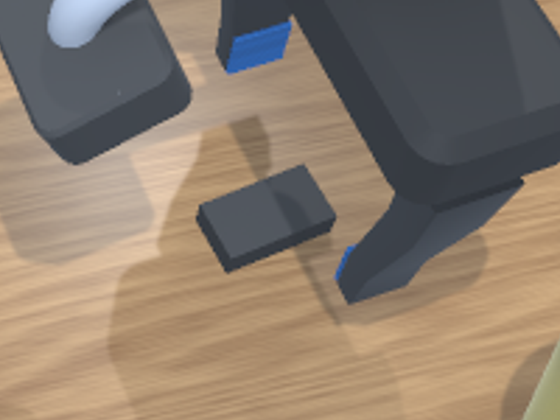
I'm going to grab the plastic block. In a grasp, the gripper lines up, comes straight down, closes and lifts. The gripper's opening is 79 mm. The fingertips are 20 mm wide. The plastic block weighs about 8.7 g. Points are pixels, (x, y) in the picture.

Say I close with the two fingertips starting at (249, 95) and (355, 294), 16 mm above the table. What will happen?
The fingers miss it, and close on air.
